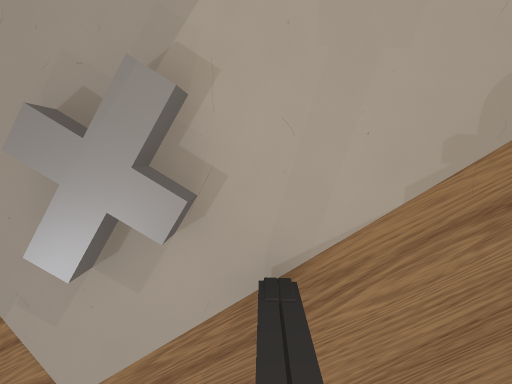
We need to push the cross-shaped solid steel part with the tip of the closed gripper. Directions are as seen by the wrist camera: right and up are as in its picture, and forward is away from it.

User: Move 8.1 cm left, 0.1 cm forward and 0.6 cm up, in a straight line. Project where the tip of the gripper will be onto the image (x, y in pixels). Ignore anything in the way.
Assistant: (129, 281)

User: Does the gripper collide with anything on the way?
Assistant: No.
